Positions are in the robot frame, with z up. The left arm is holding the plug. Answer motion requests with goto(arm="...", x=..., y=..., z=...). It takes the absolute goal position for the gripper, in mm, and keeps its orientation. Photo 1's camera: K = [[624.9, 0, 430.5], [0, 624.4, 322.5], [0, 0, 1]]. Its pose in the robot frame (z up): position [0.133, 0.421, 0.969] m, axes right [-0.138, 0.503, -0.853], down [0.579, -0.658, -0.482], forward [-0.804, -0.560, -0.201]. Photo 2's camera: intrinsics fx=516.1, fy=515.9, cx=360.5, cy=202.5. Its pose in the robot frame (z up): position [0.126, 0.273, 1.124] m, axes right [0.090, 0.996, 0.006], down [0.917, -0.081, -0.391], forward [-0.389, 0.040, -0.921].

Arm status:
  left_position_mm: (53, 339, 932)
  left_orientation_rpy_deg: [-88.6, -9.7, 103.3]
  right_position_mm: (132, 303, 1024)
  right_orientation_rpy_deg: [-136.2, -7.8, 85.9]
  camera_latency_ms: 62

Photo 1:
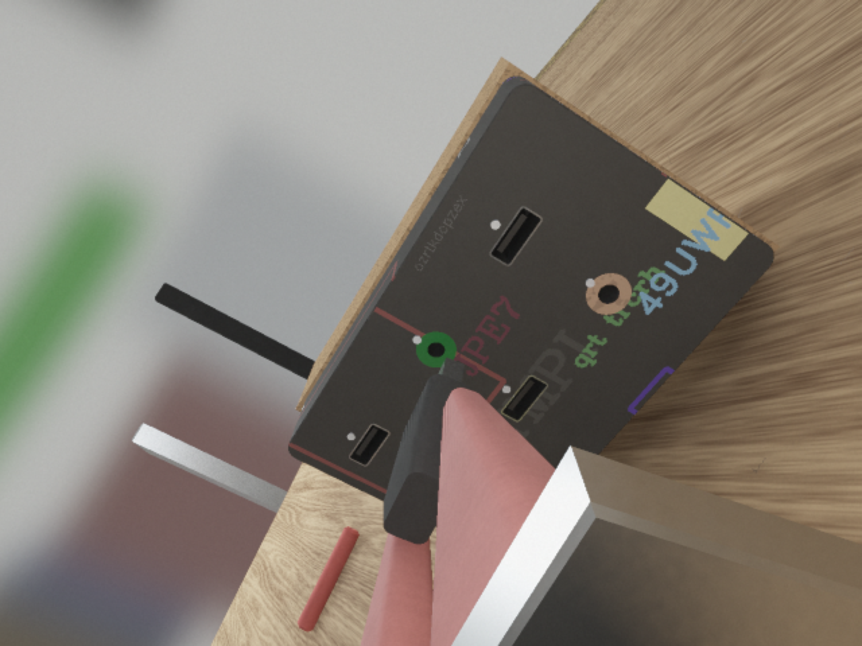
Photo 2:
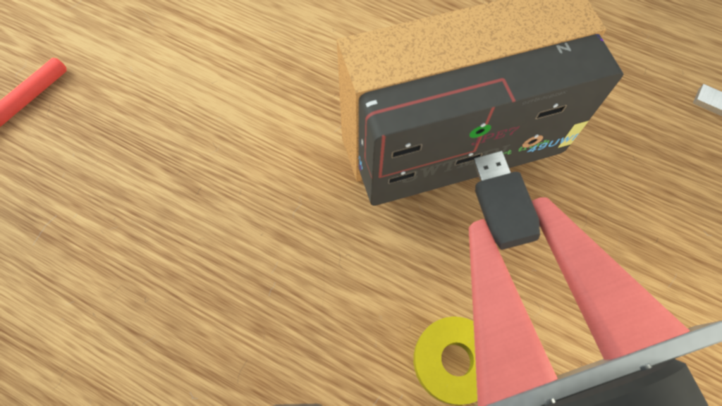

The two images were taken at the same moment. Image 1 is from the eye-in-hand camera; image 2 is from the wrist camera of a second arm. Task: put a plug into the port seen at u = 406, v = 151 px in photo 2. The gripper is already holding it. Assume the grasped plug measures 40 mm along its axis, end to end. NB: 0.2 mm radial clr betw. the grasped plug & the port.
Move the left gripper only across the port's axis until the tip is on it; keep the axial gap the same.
goto(arm="left", x=60, y=307, z=935)

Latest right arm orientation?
[-136.2, -7.8, 85.9]

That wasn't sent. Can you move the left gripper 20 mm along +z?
goto(arm="left", x=53, y=339, z=952)
